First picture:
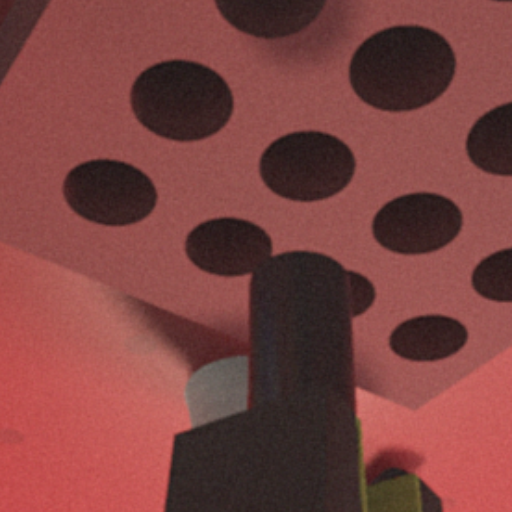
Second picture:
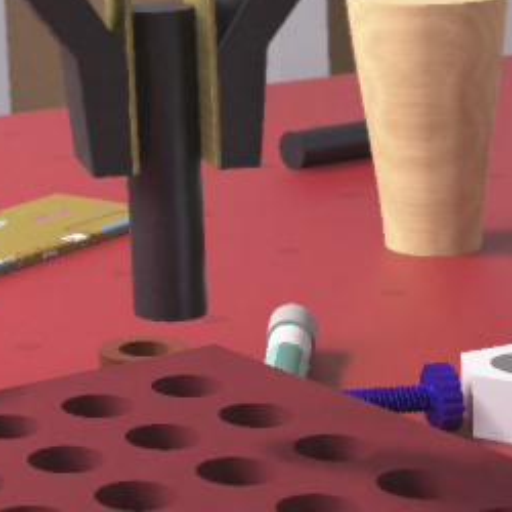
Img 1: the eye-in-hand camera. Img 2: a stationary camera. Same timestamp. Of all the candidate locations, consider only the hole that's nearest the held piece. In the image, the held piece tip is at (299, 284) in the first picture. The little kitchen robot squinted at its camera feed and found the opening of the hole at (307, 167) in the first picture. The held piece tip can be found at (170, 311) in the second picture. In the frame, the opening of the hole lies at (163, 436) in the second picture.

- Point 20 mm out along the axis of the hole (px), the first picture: (309, 272)
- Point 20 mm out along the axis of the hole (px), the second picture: (158, 332)
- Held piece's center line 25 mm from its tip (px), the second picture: (164, 178)
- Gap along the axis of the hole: 0.024 m
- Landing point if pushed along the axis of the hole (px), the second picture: (176, 435)
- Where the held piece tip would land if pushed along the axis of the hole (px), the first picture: (297, 158)
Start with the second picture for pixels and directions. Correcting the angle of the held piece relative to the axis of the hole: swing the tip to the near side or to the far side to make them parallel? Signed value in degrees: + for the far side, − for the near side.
0
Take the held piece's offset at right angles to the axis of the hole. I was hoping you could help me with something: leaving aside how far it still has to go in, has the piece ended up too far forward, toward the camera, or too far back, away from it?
back
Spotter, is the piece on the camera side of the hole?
No
